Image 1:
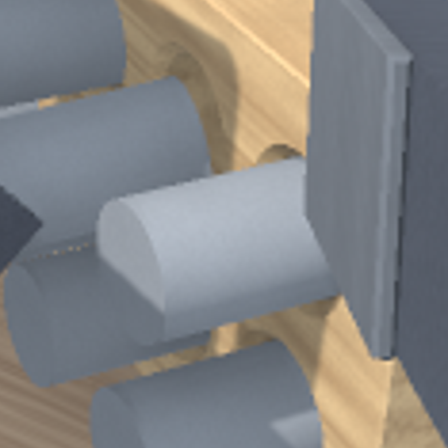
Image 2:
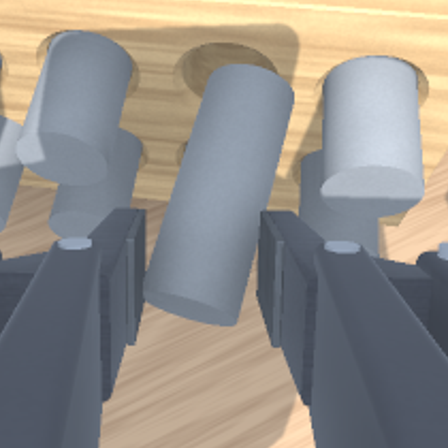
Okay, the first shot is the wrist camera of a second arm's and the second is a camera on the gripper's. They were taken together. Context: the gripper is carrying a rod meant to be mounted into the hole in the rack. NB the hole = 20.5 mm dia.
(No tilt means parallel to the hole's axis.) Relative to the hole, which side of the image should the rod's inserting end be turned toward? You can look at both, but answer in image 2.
Left

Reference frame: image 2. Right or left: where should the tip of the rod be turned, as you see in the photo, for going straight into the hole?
left

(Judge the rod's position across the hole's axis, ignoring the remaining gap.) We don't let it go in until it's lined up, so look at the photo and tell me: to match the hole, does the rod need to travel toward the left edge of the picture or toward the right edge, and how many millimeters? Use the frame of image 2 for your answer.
Toward the left edge, 5.9 mm

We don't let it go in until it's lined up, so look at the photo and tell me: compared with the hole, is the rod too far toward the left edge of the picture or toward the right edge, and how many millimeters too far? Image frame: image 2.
Toward the right edge, 5.9 mm

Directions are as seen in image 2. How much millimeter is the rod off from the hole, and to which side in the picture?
5.9 mm to the right

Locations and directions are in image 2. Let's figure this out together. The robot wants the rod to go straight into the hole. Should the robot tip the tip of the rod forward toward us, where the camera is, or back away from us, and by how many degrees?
Back away from us, 8 degrees.

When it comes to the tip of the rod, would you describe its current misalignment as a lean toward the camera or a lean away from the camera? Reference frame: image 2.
Toward
